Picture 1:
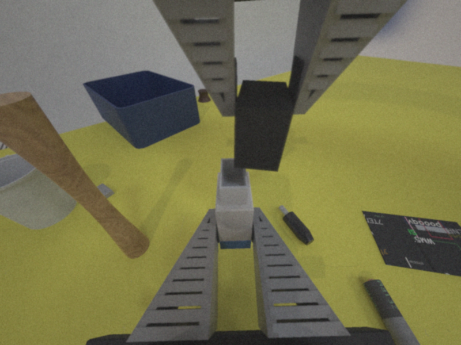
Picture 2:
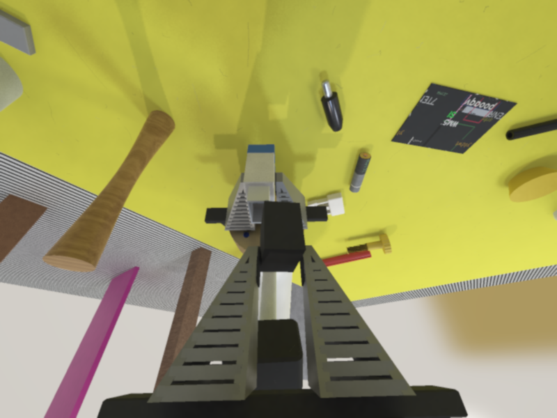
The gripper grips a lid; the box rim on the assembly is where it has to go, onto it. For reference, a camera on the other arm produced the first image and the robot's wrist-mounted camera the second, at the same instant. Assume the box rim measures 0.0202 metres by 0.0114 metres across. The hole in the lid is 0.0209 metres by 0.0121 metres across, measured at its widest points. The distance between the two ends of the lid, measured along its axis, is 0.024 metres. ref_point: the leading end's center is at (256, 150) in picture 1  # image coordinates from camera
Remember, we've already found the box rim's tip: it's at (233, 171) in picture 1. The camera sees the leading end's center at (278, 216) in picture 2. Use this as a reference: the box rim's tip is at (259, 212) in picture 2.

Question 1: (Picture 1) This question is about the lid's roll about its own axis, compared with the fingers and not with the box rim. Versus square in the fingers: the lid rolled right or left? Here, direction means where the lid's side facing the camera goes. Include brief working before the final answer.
Across its leading end, its midline runs from (237, 148) to (276, 152)
Square in the fingers, that would run from (237, 150) to (275, 150)
So it's rolled about 9° left
So: Left
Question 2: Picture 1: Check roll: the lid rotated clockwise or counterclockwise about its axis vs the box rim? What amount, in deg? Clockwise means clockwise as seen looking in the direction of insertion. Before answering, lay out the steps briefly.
Across its leading end, its midline runs from (237, 148) to (276, 152)
Matched to the box rim, that would run from (237, 150) to (275, 150)
So it's rolled about 9° clockwise
So: 9 degrees clockwise
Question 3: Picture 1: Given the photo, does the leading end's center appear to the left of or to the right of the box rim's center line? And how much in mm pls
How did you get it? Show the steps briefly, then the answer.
Leading end at (256, 150), box rim at (233, 171)
Gap along the axis ≈ 7.3 mm
Pushed straight on, it lands at (255, 163)
Its miss has a component of 22.1 px right
Scale that way ≈ 2.21 px/mm
Offset = 22.1 / 2.21 = 10.0 mm
So: 10.0 mm right
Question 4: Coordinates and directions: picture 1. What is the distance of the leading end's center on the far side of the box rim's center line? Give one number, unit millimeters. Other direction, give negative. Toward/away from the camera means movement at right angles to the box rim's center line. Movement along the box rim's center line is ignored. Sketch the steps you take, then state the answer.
Picture 1: leading end at (256, 150), box rim at (233, 171)
Picture 2: leading end at (278, 216), box rim at (259, 212)
Let g be the gap along the axis, d the offset away from picture 1's camera, and s the offset to the right in picture 1
s ≈ 10.0 mm
In picture 1 it looks 9.0 mm out along the axis: 0.75 g + 0.66 d - 0.06 s = 9.0
In picture 2 it looks 1.6 mm out along the axis: 0.78 g - 0.62 d - 0.02 s = 1.6
Solving: g = 7.3 mm, d = 6.3 mm
So: 6.3
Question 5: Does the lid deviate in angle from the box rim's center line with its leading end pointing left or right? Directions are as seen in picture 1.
Left
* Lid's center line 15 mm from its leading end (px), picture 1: (260, 118)
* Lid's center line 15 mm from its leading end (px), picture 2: (279, 243)
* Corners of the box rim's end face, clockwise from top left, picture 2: (246, 200), (268, 200), (270, 223), (251, 223)
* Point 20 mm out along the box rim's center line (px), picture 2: (257, 244)
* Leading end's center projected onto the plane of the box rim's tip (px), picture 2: (278, 206)
